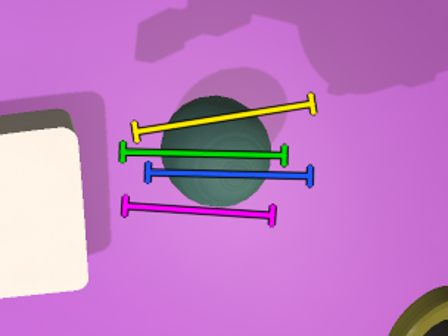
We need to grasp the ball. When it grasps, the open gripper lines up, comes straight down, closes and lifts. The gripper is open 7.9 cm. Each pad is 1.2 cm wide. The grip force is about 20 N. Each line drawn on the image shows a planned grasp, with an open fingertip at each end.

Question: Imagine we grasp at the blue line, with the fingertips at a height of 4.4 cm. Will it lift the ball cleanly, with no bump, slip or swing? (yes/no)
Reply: no
